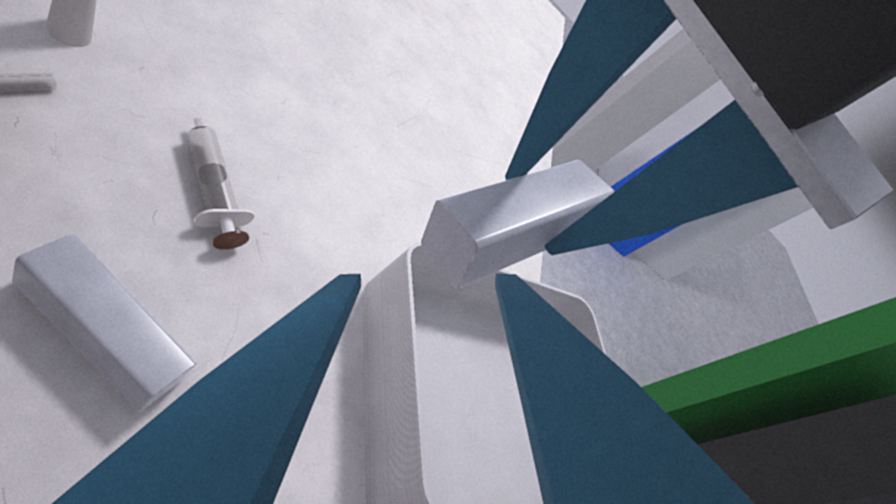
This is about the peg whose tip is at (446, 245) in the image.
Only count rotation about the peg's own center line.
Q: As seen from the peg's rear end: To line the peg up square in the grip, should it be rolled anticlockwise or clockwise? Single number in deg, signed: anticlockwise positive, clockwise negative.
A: +17

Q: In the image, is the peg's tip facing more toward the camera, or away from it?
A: toward

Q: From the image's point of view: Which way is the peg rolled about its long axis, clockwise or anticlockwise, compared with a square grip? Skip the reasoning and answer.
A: anticlockwise

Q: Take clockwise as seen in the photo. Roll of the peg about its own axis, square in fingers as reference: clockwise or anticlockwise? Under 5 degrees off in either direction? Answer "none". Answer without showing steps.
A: anticlockwise

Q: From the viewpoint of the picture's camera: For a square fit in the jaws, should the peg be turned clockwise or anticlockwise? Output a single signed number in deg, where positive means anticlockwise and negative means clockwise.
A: -17
